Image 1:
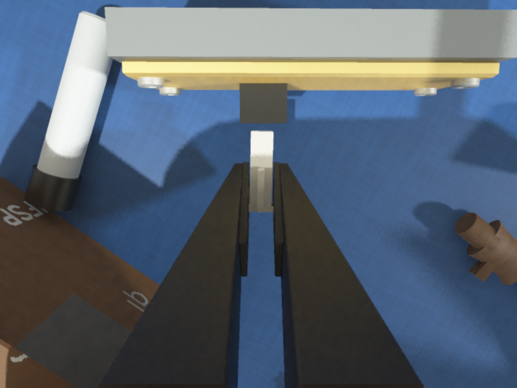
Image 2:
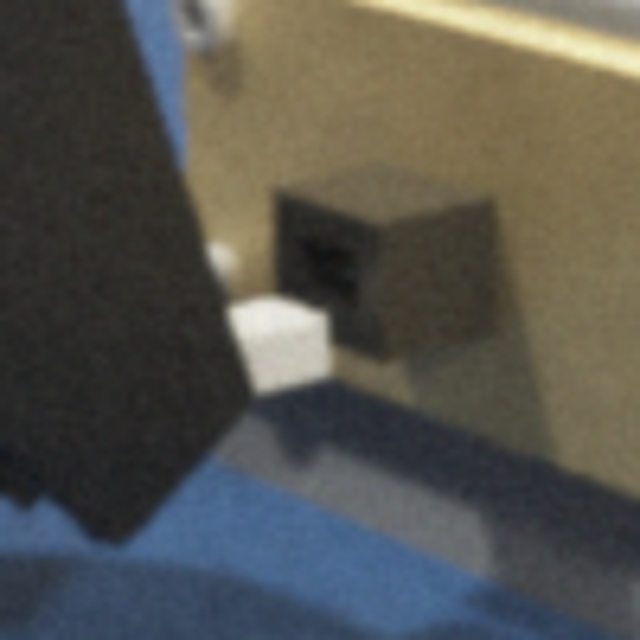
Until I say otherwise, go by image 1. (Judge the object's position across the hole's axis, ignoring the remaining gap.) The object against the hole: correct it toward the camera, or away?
toward the camera
